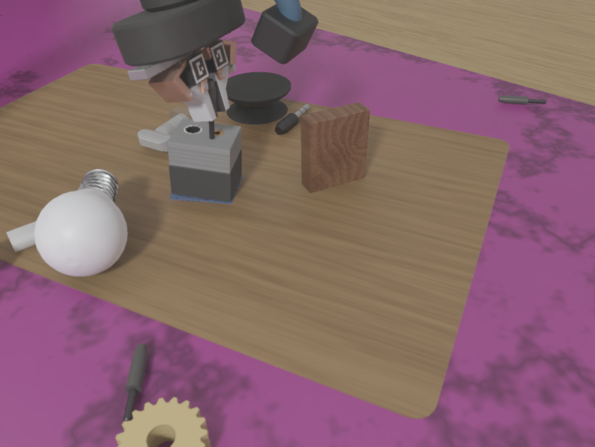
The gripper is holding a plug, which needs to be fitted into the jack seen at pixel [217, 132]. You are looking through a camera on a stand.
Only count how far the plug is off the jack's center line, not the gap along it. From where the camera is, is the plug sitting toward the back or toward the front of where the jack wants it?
front

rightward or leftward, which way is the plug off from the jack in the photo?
leftward

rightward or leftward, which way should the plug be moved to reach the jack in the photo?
rightward

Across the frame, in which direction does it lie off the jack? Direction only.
left
